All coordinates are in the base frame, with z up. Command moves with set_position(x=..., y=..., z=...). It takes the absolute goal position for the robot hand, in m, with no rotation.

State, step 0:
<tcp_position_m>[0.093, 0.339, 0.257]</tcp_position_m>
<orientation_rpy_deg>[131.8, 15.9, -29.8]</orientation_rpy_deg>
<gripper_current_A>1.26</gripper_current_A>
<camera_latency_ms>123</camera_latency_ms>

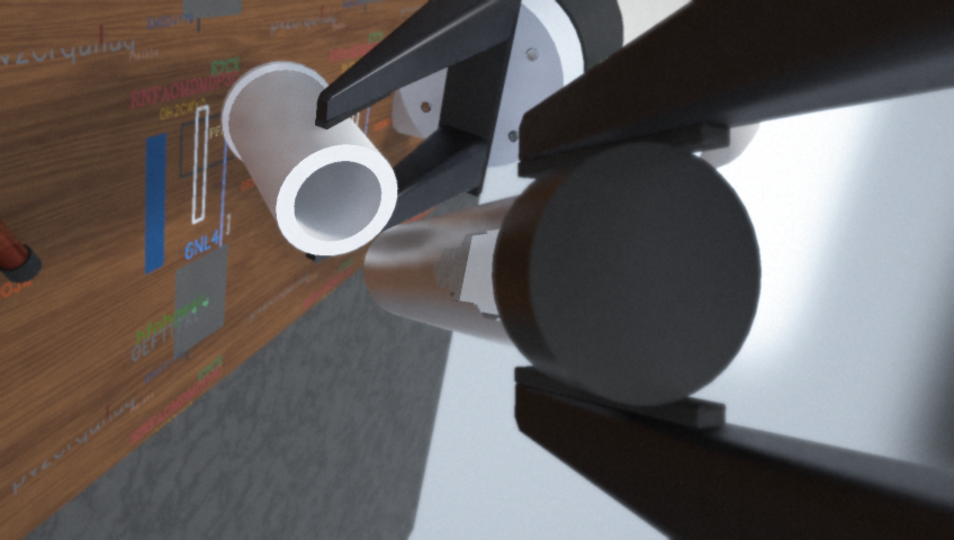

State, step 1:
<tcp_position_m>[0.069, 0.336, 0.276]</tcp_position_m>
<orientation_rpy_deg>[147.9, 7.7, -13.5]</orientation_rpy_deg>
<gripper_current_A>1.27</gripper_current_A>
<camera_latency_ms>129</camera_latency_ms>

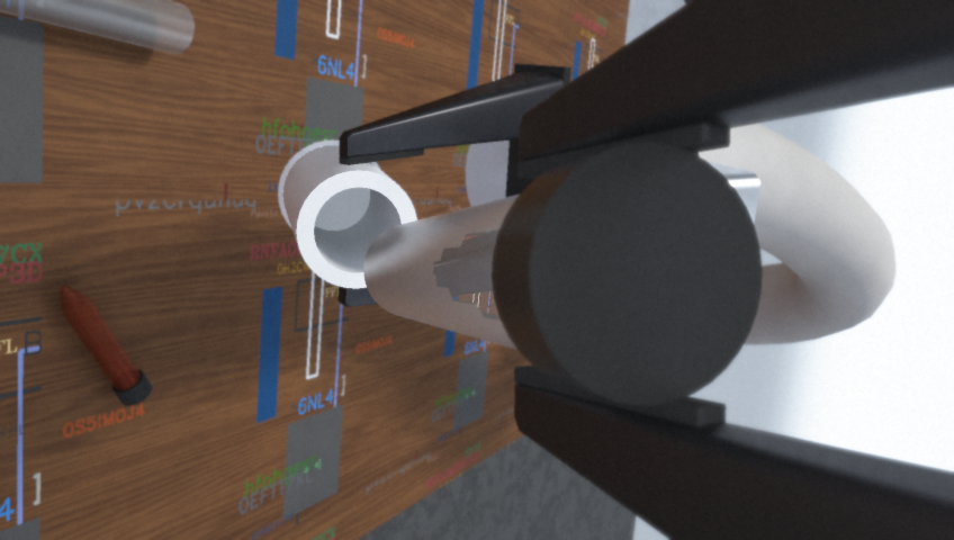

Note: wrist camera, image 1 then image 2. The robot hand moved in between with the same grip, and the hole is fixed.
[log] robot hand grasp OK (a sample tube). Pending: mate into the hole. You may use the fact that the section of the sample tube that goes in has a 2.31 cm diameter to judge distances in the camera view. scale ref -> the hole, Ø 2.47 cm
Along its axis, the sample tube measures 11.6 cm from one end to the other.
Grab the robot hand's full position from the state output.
[0.069, 0.336, 0.276]
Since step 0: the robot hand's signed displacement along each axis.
[-0.024, -0.003, 0.019]
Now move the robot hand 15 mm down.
set_position(x=0.069, y=0.336, z=0.261)
